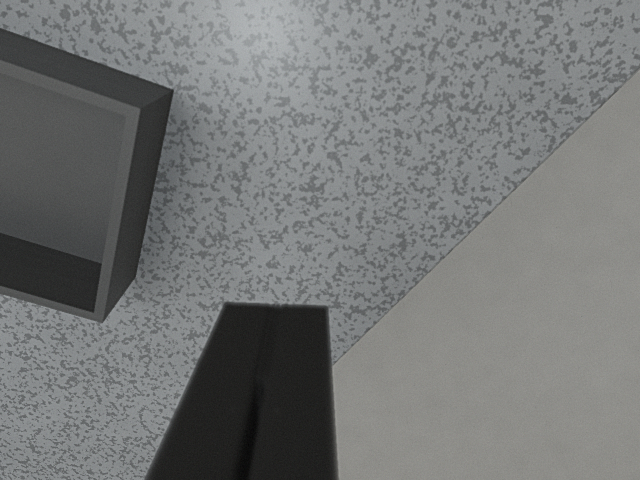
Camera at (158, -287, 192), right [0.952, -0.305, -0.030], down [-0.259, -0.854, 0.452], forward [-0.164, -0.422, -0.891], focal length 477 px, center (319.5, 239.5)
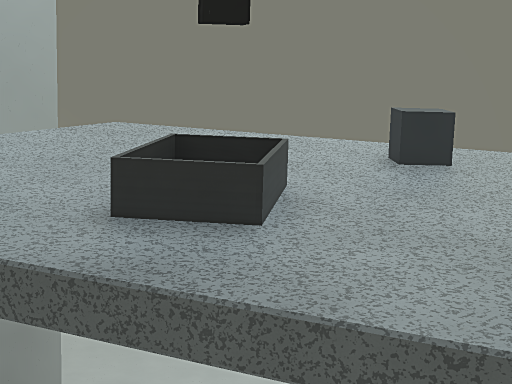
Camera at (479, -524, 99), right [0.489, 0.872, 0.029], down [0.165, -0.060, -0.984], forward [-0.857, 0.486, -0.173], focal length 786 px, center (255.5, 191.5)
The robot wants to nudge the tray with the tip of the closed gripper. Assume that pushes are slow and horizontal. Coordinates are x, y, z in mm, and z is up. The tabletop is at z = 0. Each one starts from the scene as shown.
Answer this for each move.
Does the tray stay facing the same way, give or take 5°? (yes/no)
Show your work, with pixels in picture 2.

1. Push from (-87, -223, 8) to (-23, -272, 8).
Center of mass: (210, 181)
Path: (235, 165) to (217, 181)
The line of the push goes through the center of mass.
That leaves almost no lever to turn it.
Answer: yes

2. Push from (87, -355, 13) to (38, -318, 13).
Center of mass: (210, 181)
Path: (170, 210) to (194, 191)
Looking along the push, its line passes 1 mm left of the center of mass.
That leaves almost no lever to turn it.
Answer: yes
